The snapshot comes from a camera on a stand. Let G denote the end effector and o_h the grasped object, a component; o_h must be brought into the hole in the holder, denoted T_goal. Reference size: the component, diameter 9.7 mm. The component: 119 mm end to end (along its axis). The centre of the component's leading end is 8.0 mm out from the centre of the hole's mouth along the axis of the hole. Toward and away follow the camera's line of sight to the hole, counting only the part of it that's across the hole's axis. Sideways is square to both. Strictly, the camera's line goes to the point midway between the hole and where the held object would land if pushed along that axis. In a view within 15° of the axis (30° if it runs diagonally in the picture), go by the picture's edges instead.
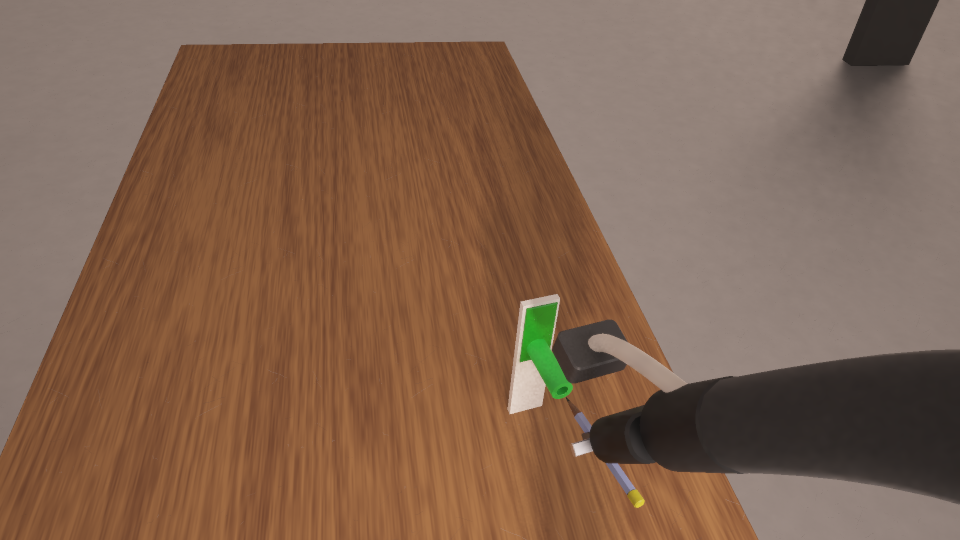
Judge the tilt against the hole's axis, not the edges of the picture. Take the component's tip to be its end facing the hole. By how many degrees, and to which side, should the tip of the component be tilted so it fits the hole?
4° to the right
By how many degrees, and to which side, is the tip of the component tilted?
4° to the left
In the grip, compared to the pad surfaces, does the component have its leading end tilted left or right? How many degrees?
left, 3°
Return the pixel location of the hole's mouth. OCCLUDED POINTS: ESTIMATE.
(562, 391)
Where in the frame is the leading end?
(566, 397)
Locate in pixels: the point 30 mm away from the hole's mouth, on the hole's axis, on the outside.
(576, 415)
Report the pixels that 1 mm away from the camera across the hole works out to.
0.6
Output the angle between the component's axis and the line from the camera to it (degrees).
59°
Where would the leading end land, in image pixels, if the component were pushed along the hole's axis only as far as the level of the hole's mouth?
(562, 391)
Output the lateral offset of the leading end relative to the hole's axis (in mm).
0.0 mm
